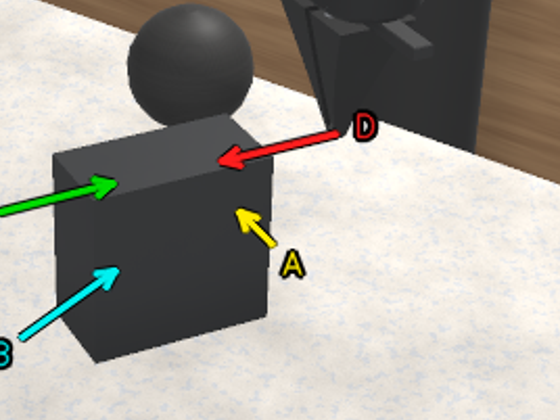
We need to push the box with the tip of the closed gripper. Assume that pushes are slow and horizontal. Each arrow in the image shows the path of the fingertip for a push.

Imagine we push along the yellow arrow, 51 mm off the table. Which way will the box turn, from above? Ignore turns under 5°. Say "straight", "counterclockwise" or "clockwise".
counterclockwise
